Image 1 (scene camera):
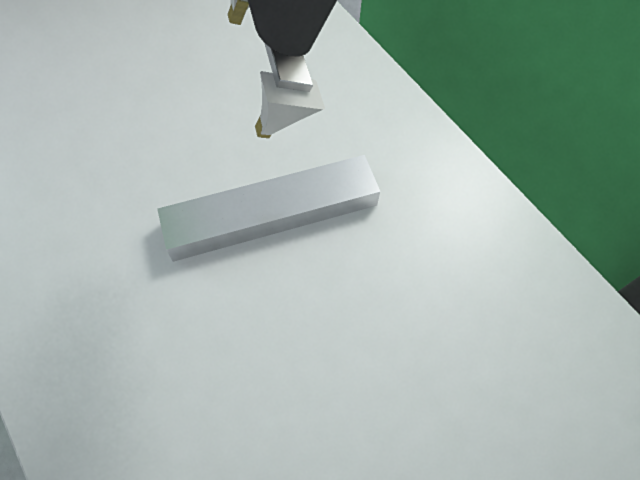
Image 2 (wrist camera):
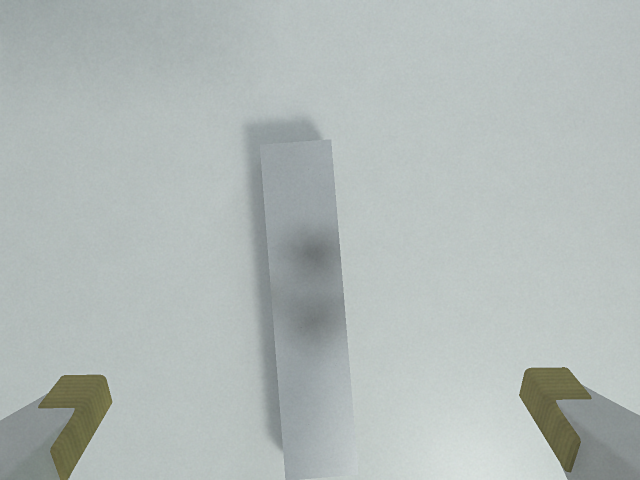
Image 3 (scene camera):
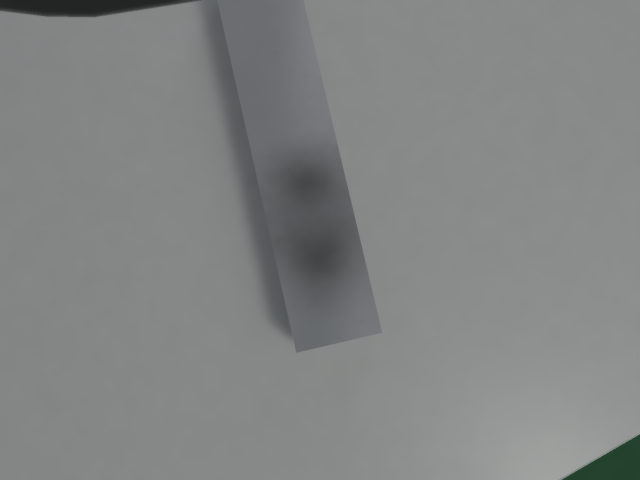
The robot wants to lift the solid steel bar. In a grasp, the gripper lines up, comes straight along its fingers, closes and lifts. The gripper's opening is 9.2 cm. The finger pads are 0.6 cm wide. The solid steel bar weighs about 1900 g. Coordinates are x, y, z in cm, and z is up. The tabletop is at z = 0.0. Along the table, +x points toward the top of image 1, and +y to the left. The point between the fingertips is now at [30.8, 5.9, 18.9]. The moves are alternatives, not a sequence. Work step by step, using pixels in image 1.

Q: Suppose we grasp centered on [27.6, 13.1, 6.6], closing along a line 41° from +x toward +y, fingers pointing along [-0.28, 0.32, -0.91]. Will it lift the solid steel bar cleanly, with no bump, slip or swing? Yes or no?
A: Open fingertips: [145, 169] and [206, 241]
Their height above the table: 6.6 cm
Way in: clear.
Between the pads: nothing. They close 4.2 cm short of it.
Answer: No

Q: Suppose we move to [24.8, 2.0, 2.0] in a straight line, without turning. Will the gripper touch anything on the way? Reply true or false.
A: Path of the gripper's tip: [247, 72] to [305, 258]
Height above the table: 18.9 cm to 2.0 cm
After 17.5 cm, a finger hits the solid steel bar at [295, 206].
Answer: true

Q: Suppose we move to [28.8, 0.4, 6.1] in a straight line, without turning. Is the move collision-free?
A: Path of the gripper's tip: [247, 72] to [324, 195]
Height above the table: 18.9 cm to 6.1 cm
Nothing is in the way.
Answer: Yes.

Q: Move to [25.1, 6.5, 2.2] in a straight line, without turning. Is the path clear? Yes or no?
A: Path of the gripper's tip: [247, 72] to [256, 252]
Height above the table: 18.9 cm to 2.2 cm
After 17.0 cm, a finger hits the solid steel bar at [250, 203].
Answer: No
